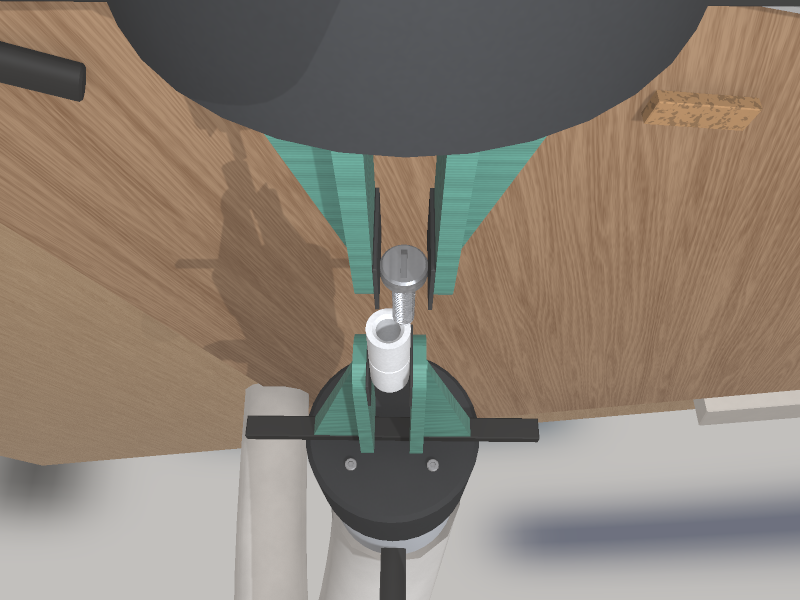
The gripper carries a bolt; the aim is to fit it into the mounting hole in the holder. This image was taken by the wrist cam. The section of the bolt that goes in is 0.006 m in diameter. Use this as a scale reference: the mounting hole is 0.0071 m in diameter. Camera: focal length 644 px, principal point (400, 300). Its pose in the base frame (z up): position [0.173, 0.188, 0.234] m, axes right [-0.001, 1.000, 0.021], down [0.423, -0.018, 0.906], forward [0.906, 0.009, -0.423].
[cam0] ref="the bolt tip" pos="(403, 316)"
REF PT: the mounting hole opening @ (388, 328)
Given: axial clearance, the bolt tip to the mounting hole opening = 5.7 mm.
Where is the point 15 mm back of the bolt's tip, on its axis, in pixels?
(403, 289)
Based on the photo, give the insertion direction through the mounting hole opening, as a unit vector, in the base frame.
[1.00, 0.00, 0.06]
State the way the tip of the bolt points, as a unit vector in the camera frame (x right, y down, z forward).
[0.00, 0.47, 0.88]
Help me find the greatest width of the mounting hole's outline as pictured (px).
25
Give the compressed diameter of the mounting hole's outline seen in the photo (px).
23
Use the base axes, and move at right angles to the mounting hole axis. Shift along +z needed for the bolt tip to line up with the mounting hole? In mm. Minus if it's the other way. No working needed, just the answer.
1
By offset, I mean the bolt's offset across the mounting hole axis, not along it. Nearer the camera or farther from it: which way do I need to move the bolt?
Nearer the camera.
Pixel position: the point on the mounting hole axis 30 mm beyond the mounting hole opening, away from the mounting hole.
(386, 273)
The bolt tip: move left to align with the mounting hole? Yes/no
Yes
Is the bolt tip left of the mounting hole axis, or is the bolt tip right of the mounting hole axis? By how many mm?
4 mm right
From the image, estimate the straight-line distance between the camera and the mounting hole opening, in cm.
18.0 cm
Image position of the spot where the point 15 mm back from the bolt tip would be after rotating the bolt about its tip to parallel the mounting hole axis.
(403, 289)
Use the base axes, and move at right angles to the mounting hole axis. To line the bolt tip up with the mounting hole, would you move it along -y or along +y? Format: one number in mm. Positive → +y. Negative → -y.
-4
